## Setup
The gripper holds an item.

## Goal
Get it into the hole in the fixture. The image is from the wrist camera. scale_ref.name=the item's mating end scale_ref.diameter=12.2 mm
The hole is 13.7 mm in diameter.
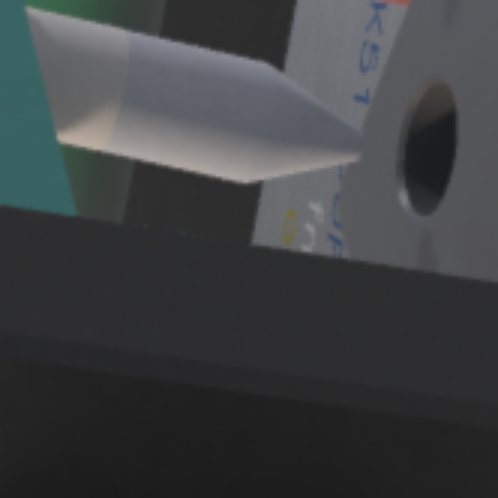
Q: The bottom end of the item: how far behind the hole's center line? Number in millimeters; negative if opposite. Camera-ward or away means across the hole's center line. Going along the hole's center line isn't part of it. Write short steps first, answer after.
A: Tip at x=357, y=145, hole at x=425, y=148
Gap along the axis ≈ 7.0 mm
Pushed straight in, it lands at x=422, y=159
Its miss has a component of 1.4 px away from the viewer
Scale that way ≈ 3.94 px/mm
Offset = 1.4 / 3.94 = 0.4 mm
Final answer: 0.4
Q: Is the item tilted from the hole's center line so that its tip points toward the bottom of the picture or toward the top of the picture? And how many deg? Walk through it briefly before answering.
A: Tip at x=357, y=145
30 mm back along its center line: x=75, y=81
If it were straight, that would be at x=73, y=87
The difference has a component of 6.8 px toward the top of the picture
At about 10.02 px/mm, that's 6.8 / 10.02 = 0.7 mm
Its back end leans asin(0.7 / 30) = 1° that way, so its tip points toward the bottom of the picture
Final answer: 1° down
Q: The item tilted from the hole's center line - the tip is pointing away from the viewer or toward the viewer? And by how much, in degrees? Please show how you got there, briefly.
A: If it were straight, the item would be seen about 70° from end-on
It's seen about 69° from end-on
Its back end leans 70 - 69 = 1° toward the viewer, so its tip points away from the viewer
Final answer: 1° away
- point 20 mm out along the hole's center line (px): x=237, y=109
